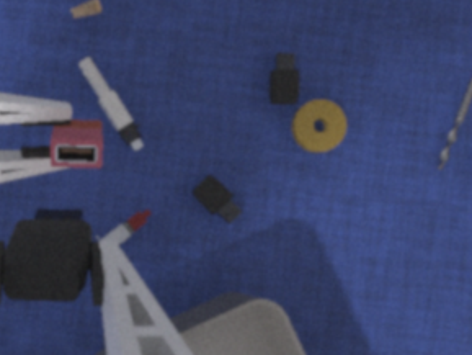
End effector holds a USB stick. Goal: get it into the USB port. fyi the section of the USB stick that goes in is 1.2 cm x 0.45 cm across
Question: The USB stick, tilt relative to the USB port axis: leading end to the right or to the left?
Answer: right

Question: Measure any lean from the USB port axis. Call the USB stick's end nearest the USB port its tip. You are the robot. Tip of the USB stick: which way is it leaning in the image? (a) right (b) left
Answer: a

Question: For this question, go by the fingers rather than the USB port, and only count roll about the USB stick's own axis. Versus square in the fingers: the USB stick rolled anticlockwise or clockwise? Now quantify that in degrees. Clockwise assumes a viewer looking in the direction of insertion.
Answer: anticlockwise, 4°

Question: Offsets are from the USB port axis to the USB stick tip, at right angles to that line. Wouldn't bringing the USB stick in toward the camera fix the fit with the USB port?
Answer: Yes

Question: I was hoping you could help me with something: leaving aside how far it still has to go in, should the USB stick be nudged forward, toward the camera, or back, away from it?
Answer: forward
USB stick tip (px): [60, 216]
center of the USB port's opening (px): [76, 154]
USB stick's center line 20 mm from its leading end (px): [49, 252]
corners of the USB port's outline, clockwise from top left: [57, 146], [95, 147], [95, 161], [56, 160]
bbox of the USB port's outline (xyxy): [56, 146, 95, 161]
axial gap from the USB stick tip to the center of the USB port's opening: 44 mm
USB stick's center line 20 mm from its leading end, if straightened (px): [56, 252]
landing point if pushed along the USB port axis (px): [66, 158]
